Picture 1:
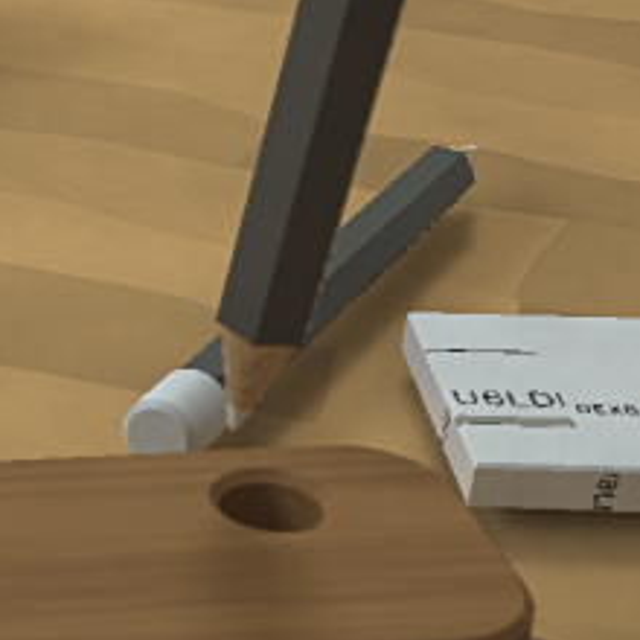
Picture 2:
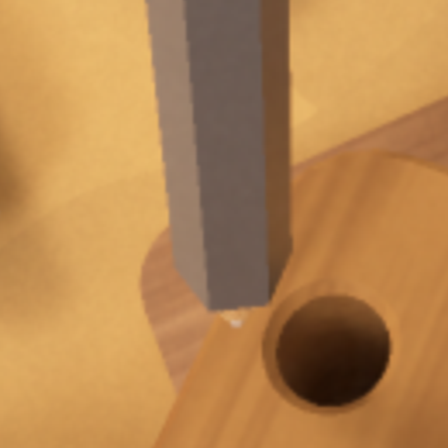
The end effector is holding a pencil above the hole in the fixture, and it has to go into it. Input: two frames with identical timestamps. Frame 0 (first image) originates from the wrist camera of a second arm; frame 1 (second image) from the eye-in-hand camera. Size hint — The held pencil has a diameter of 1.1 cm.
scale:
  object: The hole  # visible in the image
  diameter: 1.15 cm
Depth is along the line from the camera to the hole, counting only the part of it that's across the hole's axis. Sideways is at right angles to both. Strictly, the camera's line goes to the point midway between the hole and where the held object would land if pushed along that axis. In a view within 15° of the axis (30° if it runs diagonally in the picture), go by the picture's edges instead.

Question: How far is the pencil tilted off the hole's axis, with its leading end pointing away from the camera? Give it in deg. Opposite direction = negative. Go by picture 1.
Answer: +7

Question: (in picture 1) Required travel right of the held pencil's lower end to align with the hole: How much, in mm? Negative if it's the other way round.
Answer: +5.2

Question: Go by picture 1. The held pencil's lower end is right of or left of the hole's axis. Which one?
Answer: Left

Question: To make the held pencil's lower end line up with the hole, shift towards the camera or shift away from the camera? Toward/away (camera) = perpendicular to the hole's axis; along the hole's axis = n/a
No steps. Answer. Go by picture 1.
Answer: Towards

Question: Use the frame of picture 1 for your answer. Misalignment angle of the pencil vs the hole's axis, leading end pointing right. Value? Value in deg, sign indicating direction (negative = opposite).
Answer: -6

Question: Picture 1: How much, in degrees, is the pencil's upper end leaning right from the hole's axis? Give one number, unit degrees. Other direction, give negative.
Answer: +6
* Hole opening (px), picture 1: [272, 499]
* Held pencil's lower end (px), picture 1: [234, 427]
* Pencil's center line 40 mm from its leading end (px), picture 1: [321, 114]
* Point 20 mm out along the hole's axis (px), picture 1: [295, 337]
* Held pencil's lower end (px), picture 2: [237, 320]
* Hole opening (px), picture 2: [331, 345]
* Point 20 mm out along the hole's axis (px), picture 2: [296, 262]
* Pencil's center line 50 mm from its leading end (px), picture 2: [222, 84]
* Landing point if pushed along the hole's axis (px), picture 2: [246, 339]
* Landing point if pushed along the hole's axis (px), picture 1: [229, 463]

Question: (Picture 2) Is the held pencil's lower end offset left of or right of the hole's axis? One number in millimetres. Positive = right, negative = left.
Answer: -7.3
